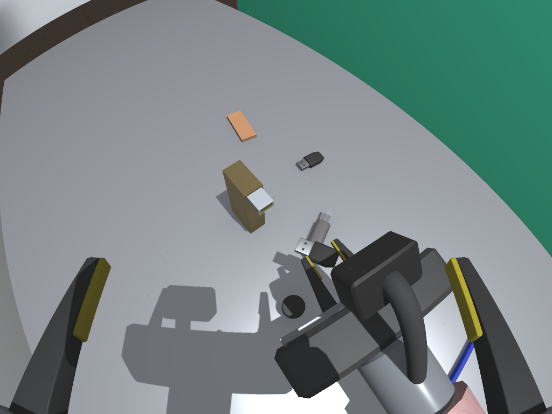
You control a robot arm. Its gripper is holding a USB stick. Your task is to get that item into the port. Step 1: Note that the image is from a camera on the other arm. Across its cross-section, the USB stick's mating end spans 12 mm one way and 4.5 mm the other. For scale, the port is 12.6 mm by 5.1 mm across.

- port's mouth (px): [266, 208]
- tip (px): [297, 244]
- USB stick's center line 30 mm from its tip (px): [331, 258]
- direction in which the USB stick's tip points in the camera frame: [-0.91, -0.38, 0.16]
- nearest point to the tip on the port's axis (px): [298, 243]
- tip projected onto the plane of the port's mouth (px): [265, 208]

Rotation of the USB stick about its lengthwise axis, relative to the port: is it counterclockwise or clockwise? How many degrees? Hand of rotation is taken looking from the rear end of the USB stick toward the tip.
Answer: Hard to tell from this view: somewhere between 19° clockwise and 13° counterclockwise. A closer look or another angle would help.

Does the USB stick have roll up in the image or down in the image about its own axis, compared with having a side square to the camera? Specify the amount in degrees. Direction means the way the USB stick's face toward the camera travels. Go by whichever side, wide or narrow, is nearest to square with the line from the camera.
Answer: Can't tell exactly from this view: probably between 46° up and 14° up. I'd look again from closer, or from another side.

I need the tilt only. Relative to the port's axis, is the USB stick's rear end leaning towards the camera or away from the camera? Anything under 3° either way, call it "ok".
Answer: away

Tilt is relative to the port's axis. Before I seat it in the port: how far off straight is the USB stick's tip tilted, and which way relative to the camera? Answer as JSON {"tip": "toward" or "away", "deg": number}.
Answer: {"tip": "toward", "deg": 10}

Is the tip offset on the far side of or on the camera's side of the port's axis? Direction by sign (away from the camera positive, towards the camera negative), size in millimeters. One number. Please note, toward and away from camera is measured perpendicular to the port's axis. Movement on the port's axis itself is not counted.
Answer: -0.3

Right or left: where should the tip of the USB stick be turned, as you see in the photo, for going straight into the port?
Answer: right

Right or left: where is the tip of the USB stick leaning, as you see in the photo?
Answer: left
